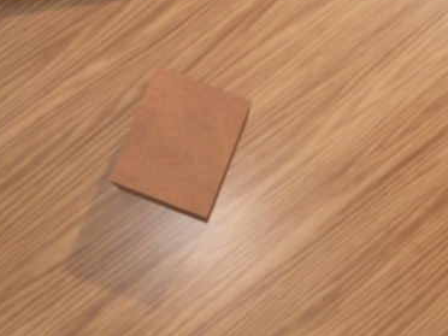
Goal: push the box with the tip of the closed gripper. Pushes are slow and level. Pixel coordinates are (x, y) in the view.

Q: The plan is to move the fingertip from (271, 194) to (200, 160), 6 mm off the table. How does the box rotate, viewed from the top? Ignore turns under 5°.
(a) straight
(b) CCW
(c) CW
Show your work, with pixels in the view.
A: In the view, it goes mostly left.
The center of mass is at (183, 147). Projected to the push's height, it's at (184, 152).
The push's line passes through the center of mass.
Pushing left, through the center of mass, slides it with almost no turn.
Answer: a
